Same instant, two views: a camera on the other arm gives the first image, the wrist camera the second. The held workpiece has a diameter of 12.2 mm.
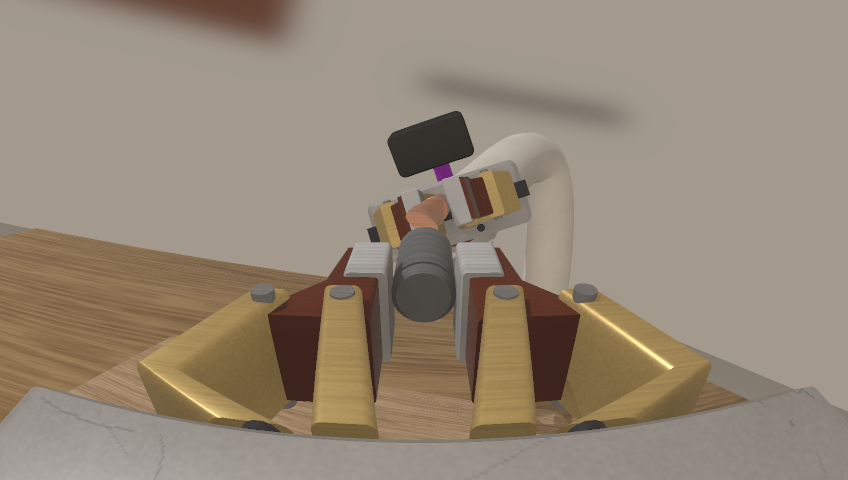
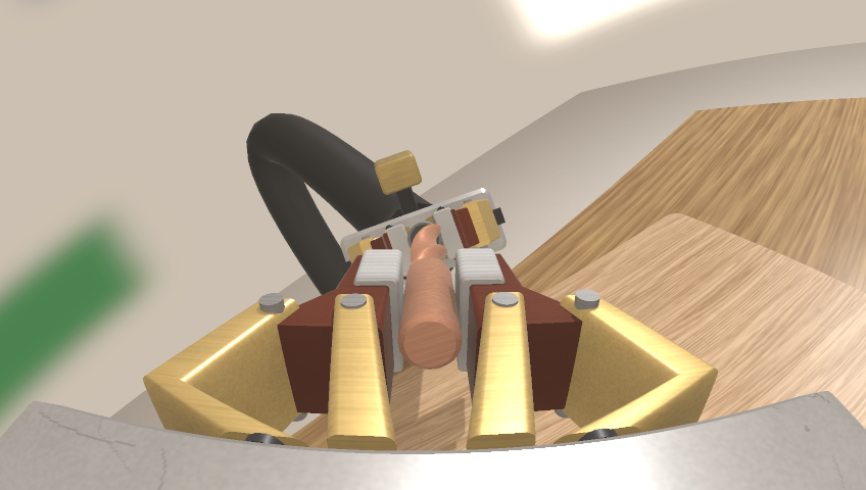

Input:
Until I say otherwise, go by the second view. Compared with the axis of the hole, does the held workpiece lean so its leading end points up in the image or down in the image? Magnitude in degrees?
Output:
14 degrees up
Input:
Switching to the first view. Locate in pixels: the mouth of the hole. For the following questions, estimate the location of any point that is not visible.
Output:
[425, 251]
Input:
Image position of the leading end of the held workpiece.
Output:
[421, 222]
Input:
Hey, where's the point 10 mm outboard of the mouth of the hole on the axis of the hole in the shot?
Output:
[425, 237]
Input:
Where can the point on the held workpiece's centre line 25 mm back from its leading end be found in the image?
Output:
[429, 215]
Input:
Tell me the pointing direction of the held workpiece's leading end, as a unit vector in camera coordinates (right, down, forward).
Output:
[-0.11, 0.15, -0.98]
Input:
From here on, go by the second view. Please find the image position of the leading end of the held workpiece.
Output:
[428, 236]
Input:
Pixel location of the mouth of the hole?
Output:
[424, 238]
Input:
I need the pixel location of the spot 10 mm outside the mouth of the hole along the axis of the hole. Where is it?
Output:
[424, 238]
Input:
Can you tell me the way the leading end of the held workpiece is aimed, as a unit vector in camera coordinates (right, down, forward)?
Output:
[-0.01, -0.25, 0.97]
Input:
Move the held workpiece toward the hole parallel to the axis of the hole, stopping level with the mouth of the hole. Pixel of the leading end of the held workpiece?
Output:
[428, 237]
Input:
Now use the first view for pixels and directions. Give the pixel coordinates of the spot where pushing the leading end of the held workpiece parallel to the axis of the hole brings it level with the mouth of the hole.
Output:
[419, 251]
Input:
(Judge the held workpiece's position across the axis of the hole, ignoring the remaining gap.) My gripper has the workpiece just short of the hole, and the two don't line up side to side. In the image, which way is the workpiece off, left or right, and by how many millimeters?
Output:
Left, 2 mm
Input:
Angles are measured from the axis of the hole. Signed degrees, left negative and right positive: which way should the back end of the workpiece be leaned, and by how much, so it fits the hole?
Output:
-6°
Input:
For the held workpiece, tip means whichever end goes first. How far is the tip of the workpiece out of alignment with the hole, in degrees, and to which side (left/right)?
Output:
6 degrees, left
